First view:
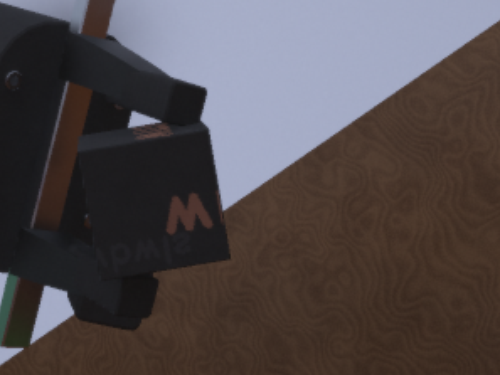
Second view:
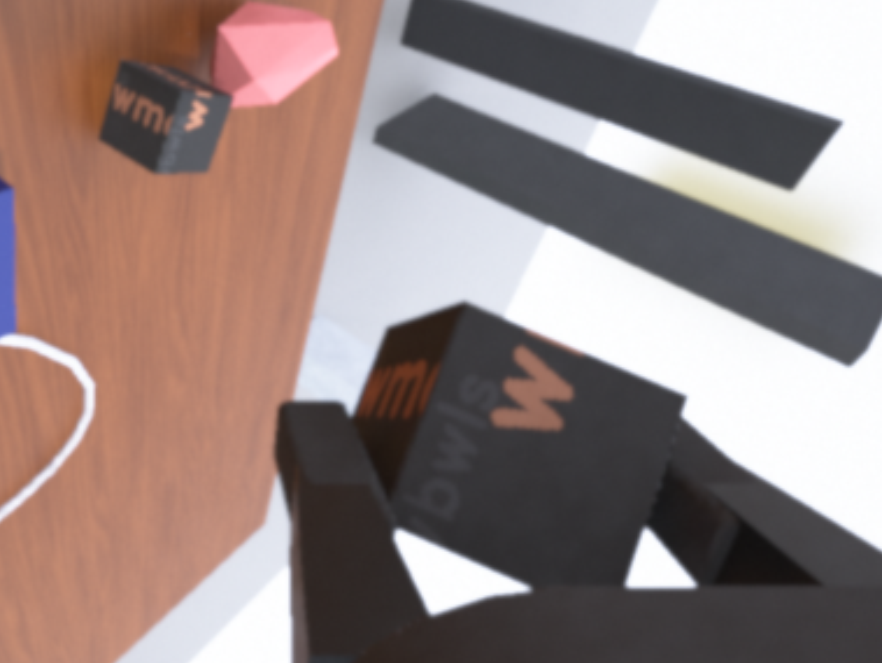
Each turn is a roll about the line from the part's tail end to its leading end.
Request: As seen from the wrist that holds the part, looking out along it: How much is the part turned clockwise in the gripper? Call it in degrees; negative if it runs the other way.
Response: 24
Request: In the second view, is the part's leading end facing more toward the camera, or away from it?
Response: Away
